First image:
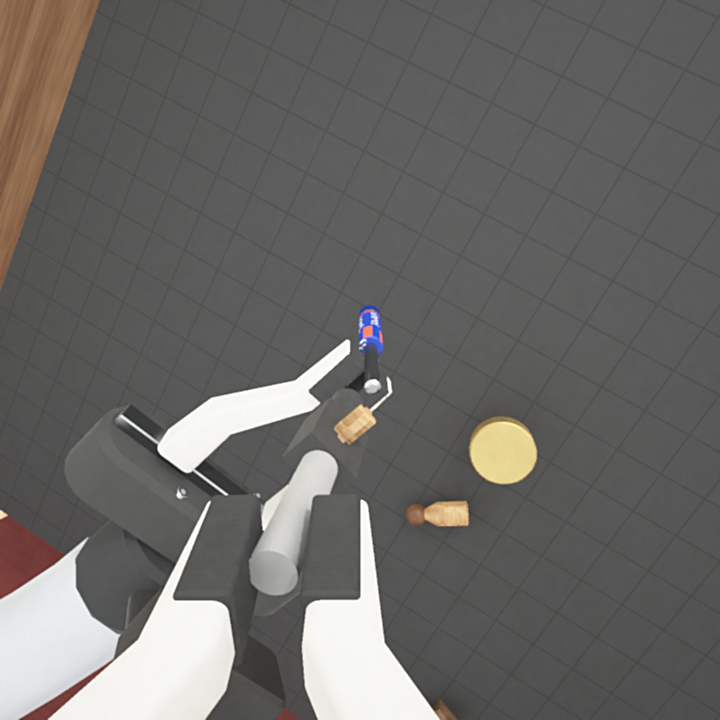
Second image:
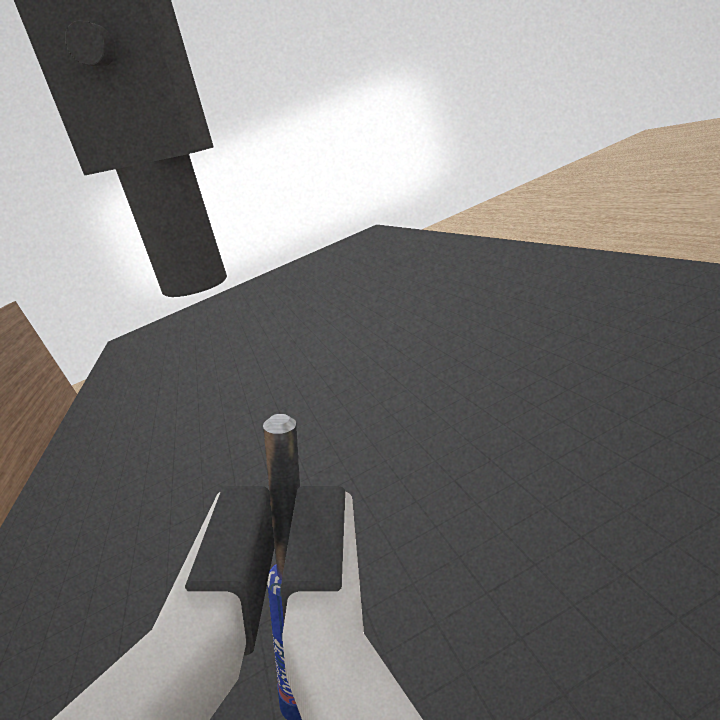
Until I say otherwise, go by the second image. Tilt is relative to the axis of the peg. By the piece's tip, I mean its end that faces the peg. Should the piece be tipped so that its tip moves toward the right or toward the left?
Its tip should move toward the left.
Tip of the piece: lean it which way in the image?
Left
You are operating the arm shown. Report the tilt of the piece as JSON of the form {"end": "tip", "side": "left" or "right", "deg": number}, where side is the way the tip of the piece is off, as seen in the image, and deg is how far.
{"end": "tip", "side": "right", "deg": 11}
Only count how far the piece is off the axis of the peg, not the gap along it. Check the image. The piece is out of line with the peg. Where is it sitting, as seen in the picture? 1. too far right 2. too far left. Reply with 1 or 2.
2
